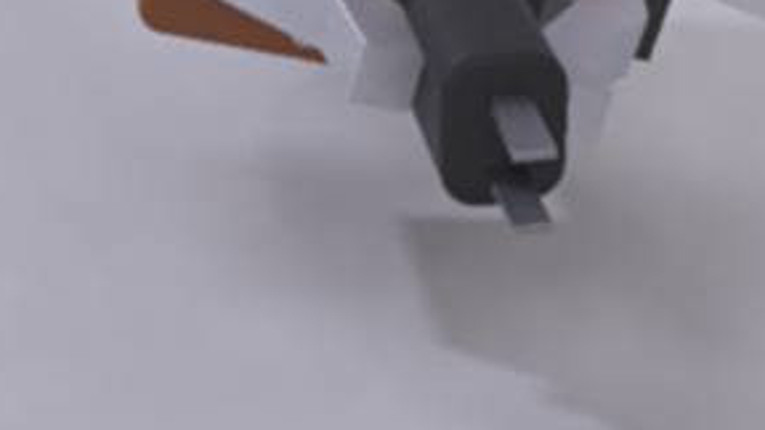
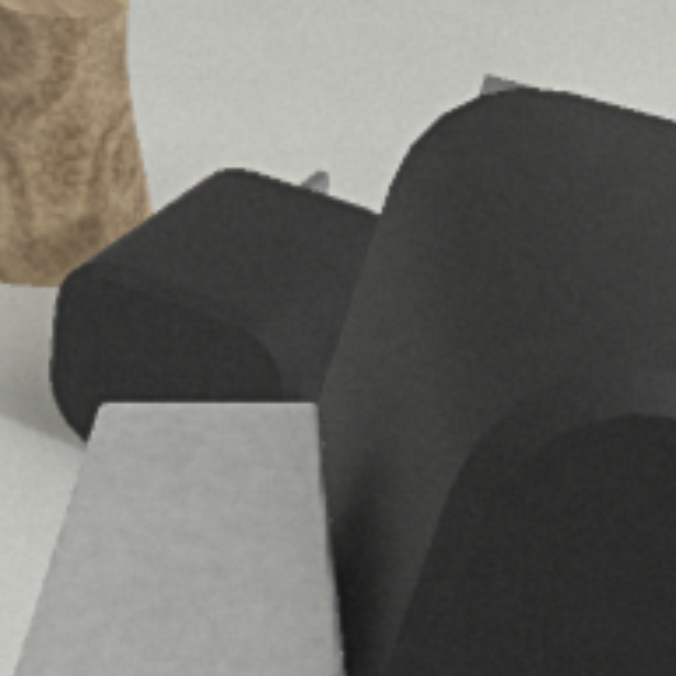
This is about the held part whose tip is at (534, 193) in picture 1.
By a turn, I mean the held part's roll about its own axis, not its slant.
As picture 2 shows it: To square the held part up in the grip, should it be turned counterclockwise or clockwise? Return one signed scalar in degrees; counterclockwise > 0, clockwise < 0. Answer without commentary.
15.8
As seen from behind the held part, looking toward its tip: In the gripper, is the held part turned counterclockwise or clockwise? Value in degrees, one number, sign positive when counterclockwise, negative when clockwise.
-15.8
